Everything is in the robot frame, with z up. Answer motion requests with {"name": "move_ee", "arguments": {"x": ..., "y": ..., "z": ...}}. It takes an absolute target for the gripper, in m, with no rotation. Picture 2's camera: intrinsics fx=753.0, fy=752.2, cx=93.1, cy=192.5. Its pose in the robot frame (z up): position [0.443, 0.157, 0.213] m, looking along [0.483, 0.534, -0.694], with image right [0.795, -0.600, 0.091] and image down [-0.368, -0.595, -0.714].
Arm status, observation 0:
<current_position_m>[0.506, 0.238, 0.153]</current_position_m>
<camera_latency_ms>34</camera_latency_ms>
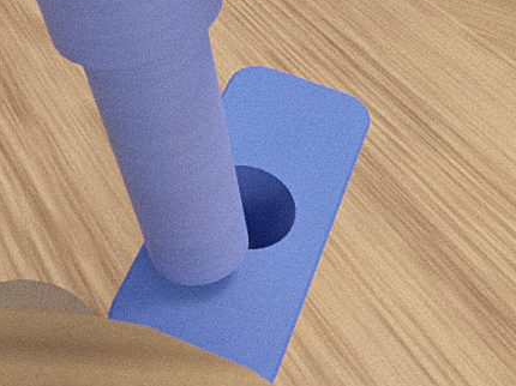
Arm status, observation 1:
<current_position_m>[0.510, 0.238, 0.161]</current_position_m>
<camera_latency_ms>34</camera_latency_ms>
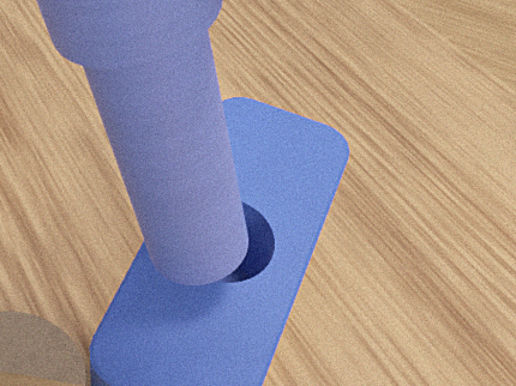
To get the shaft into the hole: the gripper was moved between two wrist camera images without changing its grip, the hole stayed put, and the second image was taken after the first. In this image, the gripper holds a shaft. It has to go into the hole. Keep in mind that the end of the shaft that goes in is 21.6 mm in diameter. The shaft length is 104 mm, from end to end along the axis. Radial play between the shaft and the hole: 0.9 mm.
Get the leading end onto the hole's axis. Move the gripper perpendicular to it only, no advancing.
{"name": "move_ee", "arguments": {"x": 0.522, "y": 0.240, "z": 0.164}}
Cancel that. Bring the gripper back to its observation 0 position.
{"name": "move_ee", "arguments": {"x": 0.506, "y": 0.238, "z": 0.153}}
